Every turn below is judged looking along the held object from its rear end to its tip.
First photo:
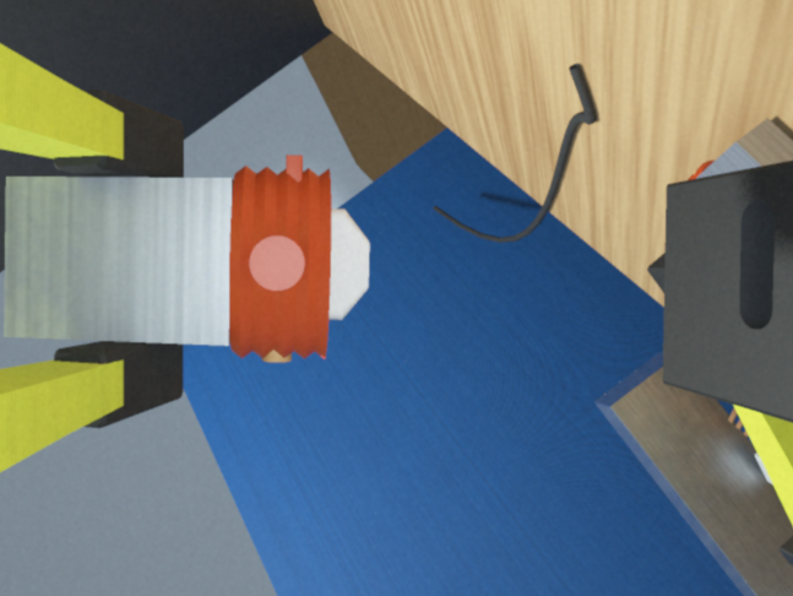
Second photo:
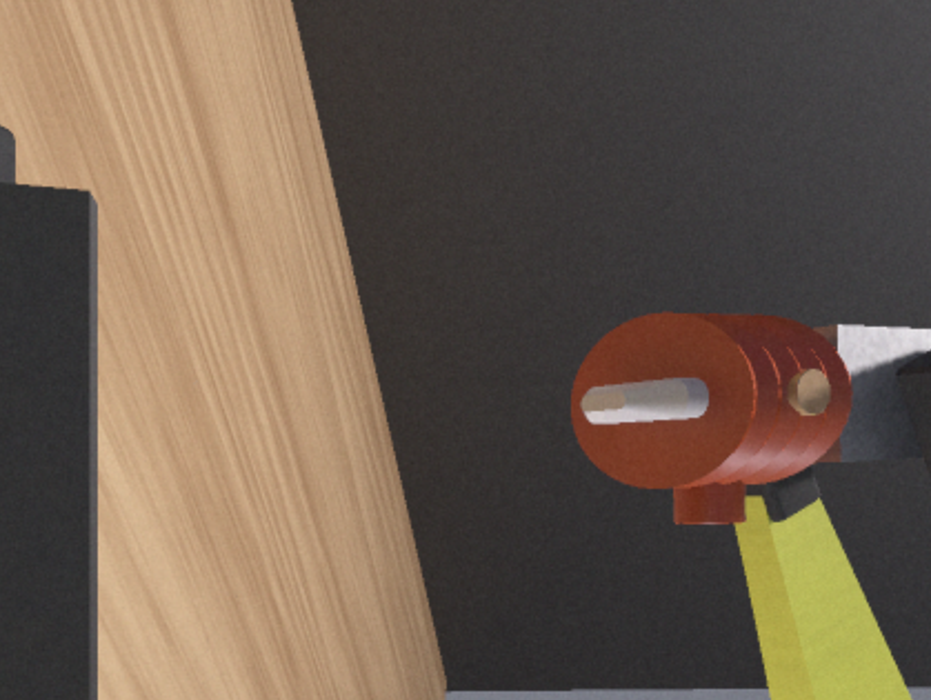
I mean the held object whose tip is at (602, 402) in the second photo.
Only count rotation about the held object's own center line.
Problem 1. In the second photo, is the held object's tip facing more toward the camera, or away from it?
toward
